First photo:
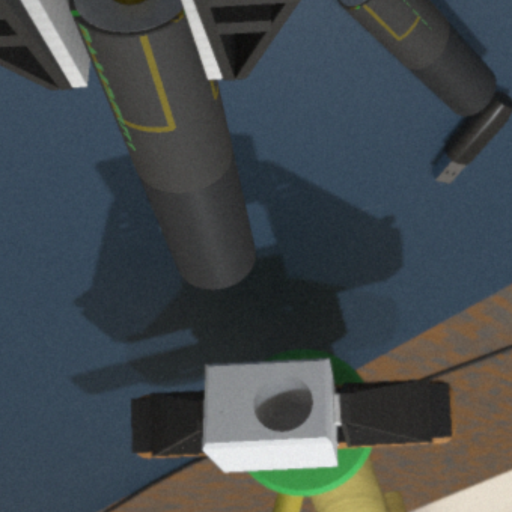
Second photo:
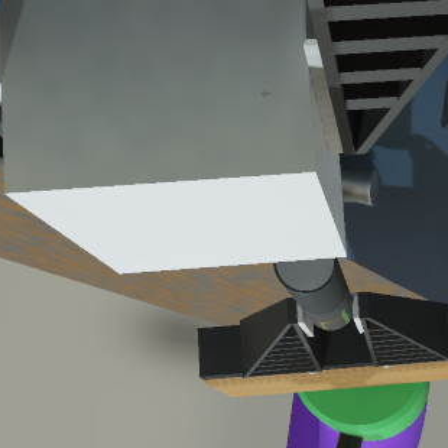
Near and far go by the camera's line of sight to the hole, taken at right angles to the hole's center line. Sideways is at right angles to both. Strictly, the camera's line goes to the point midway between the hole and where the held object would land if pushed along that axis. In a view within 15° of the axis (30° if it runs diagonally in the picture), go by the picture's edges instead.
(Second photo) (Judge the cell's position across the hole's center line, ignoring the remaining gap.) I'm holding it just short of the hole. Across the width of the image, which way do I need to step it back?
To the left.

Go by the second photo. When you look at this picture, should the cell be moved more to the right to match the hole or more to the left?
left

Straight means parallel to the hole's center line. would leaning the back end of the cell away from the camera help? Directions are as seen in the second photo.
no

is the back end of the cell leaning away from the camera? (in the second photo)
yes

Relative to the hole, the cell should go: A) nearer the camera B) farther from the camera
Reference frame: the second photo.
A
